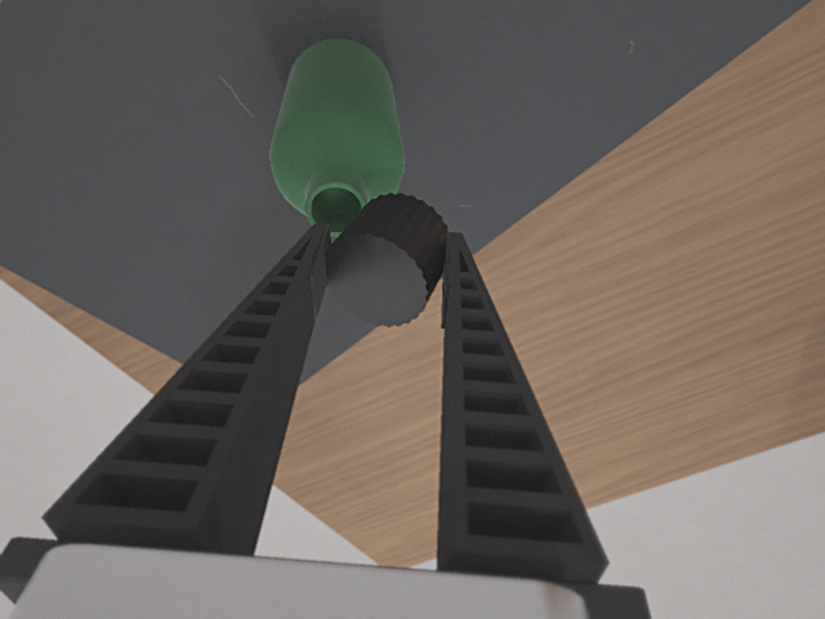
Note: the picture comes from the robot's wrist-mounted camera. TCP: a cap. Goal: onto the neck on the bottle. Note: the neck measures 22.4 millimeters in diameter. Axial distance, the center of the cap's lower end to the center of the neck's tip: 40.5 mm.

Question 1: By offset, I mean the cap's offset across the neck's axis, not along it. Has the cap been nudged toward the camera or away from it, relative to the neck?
Toward it
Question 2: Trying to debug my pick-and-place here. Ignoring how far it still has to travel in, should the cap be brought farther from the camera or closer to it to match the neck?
Farther
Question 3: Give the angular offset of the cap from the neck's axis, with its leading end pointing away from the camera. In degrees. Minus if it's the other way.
0
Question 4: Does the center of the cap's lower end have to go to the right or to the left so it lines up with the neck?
left
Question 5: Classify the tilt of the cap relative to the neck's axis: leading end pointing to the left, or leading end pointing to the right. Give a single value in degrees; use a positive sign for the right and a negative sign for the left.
24
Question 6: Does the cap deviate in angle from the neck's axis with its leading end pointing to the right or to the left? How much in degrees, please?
24 deg right
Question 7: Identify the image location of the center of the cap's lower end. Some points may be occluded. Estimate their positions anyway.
[403, 239]
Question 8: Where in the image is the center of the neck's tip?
[336, 210]
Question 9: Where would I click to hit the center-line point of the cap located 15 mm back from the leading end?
[384, 267]
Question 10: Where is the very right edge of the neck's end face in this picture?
[366, 209]
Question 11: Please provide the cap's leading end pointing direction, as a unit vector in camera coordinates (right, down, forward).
[0.33, -0.60, 0.73]
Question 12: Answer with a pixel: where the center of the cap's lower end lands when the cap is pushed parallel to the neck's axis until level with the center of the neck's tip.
[395, 175]
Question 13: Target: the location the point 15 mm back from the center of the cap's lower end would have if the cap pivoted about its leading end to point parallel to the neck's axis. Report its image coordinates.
[407, 269]
